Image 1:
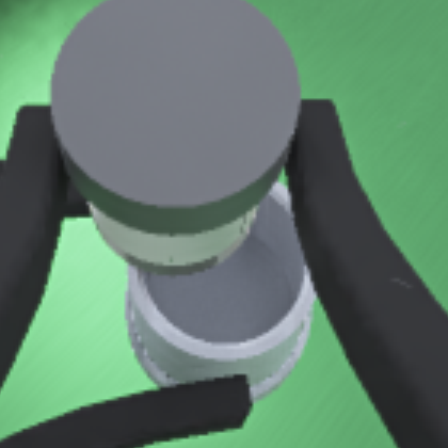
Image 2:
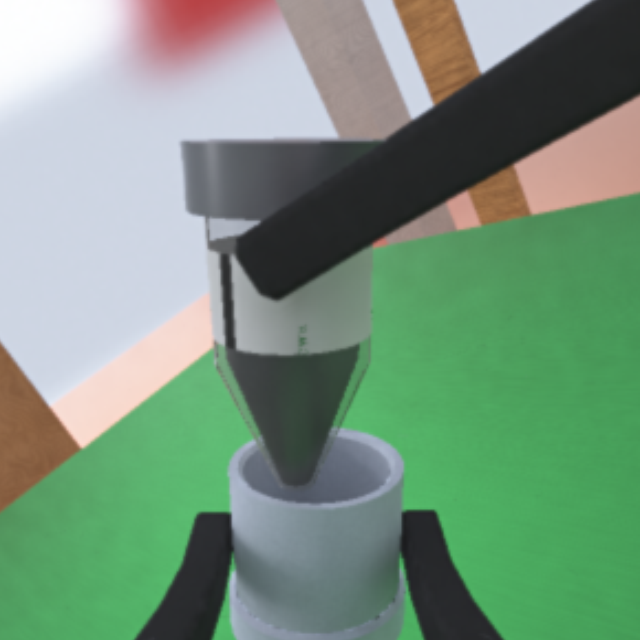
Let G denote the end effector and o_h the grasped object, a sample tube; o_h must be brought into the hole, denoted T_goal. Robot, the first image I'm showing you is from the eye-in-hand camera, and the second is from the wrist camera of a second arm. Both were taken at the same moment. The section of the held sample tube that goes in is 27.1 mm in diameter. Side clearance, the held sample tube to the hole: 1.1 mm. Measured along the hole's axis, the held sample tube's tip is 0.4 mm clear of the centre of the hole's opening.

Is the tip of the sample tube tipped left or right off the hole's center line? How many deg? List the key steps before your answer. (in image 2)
Tip at (296, 482)
50 mm back along its center line: (288, 206)
If it were straight, that would be at (290, 207)
The difference has a component of 2.2 px left
At about 6.27 px/mm, that's 2.2 / 6.27 = 0.4 mm
Its back end leans asin(0.4 / 50) = 0° that way
=> 0 degrees
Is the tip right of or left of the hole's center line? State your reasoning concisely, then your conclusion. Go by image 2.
Tip at (296, 482), hole at (316, 462)
Gap along the axis ≈ 0.4 mm
Pushed straight in, it lands at (296, 484)
Its miss has a component of 20.3 px left
Scale that way ≈ 5.18 px/mm
Offset = 20.3 / 5.18 = 3.9 mm
=> left
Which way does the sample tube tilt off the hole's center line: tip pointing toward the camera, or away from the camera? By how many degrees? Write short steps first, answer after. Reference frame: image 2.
If it were straight, the sample tube would be seen about 61° from end-on
It's seen about 61° from end-on
Its back end leans 61 - 61 = 0°
=> 0 degrees
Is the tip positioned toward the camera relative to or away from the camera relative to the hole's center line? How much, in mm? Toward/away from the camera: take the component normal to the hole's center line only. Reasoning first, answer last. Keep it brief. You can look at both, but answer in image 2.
Image 2: tip at (296, 482), hole at (316, 462)
Image 1: tip at (173, 241), hole at (223, 256)
Let g be the gap along the axis, d the offset away from image 2's camera, and s the offset to the right in image 2
s ≈ -3.9 mm
In image 2 it looks -3.6 mm out along the axis: 0.89 g + 0.46 d + 0.01 s = -3.6
In image 1 it looks -9.3 mm across the axis (right is positive): 0.95 d + 0.31 s = -9.3
Solving: g = 0.4 mm, d = -8.5 mm
=> 8.5 mm toward
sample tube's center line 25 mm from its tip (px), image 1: (173, 188)
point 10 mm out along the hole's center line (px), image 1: (225, 237)
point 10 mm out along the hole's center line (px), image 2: (316, 417)
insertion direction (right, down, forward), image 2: [0.00, 0.93, 0.38]
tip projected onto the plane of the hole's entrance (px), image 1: (173, 242)
